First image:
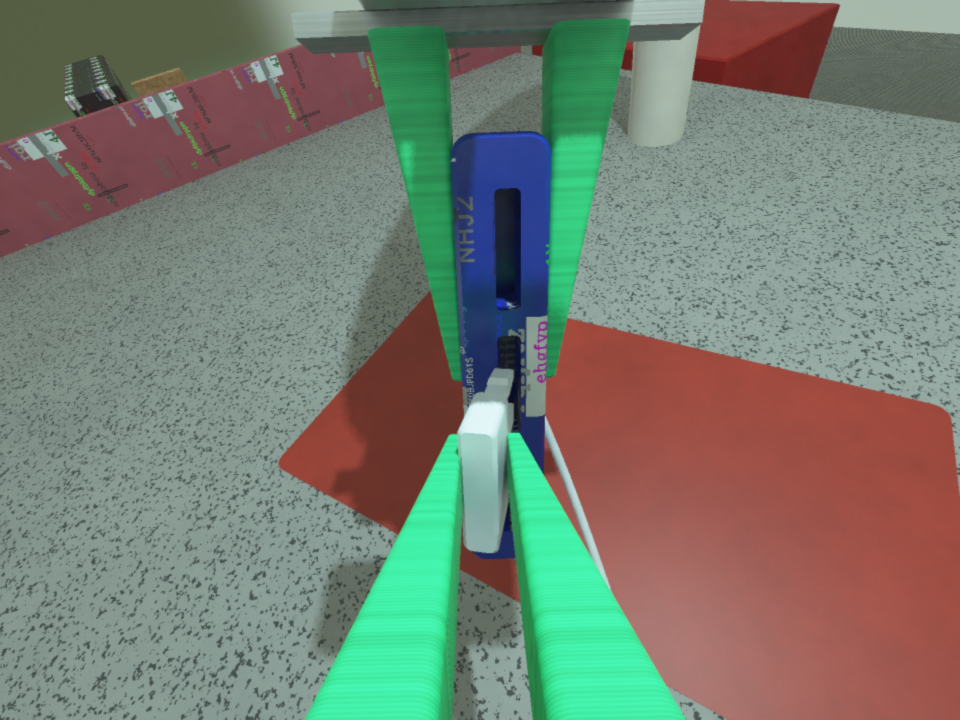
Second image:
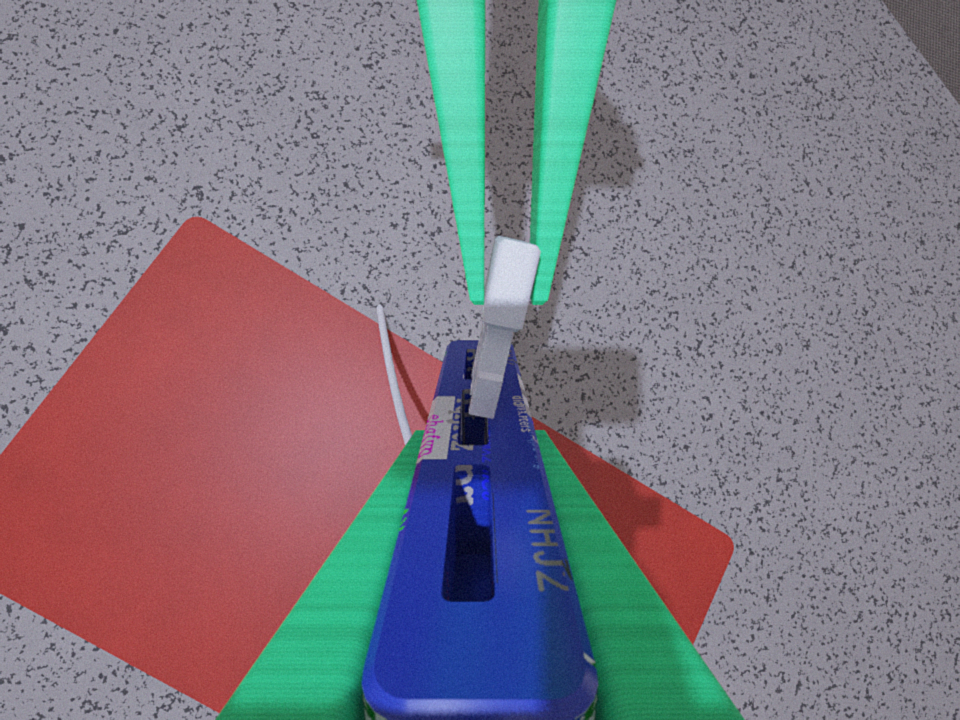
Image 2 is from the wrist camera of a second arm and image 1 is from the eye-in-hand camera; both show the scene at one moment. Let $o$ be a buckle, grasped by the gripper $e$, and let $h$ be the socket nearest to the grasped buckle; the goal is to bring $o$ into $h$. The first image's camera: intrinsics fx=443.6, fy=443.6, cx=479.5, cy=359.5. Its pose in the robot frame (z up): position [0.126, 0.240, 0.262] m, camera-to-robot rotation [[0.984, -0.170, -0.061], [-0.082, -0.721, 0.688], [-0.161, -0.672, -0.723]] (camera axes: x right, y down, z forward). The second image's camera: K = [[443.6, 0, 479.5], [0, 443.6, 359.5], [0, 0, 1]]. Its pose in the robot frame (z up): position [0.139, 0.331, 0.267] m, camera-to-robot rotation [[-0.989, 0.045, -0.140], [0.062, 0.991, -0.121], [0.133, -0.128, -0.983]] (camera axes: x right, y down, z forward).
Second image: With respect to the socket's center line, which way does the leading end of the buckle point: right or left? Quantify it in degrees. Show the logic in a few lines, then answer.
Leading end at (481, 394)
30 mm back along its center line: (505, 286)
If it were straight, that would be at (481, 283)
The difference has a component of 23.8 px right
At about 3.94 px/mm, that's 23.8 / 3.94 = 6.0 mm
Its rear end leans asin(6.0 / 30) = 12° that way, so its leading end points left
Answer: left, 12°

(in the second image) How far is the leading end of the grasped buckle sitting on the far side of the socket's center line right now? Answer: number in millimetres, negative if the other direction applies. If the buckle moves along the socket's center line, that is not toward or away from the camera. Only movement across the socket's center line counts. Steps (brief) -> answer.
The second image: leading end at (481, 394), socket at (473, 413)
The first image: leading end at (504, 411), socket at (509, 386)
Let g be the gap along the axis, d the offset away from the second image's camera, and s the offset to the right in the second image
s ≈ 2.0 mm
In the second image it looks 5.2 mm out along the axis: 0.91 g + 0.42 d = 5.2
In the first image it looks 7.6 mm out along the axis: 0.43 g + 0.9 d - 0.12 s = 7.6
Solving: g = 2.2 mm, d = 7.7 mm
Answer: 7.7

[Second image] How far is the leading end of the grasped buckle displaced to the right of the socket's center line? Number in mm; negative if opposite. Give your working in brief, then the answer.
Leading end at (481, 394), socket at (473, 413)
Gap along the axis ≈ 2.2 mm
Pushed straight in, it lands at (481, 401)
Its miss has a component of 7.5 px right
Scale that way ≈ 3.75 px/mm
Offset = 7.5 / 3.75 = 2.0 mm
Answer: 2.0
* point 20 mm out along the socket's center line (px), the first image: (514, 416)
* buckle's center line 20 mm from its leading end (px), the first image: (493, 445)
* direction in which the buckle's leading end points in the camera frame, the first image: [0.19, -0.38, 0.90]
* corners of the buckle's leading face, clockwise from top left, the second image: (471, 374), (491, 378), (493, 418), (468, 414)
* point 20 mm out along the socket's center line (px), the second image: (473, 338)
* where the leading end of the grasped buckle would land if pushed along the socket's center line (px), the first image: (503, 407)

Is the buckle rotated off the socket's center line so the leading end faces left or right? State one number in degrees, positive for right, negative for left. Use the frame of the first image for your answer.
12

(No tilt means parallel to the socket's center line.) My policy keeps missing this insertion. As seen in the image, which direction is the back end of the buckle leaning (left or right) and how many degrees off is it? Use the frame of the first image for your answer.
Left, 12 degrees

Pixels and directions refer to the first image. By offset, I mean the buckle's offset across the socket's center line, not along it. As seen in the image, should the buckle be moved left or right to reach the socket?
Right

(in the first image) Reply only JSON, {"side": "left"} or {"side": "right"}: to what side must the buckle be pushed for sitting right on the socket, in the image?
{"side": "right"}
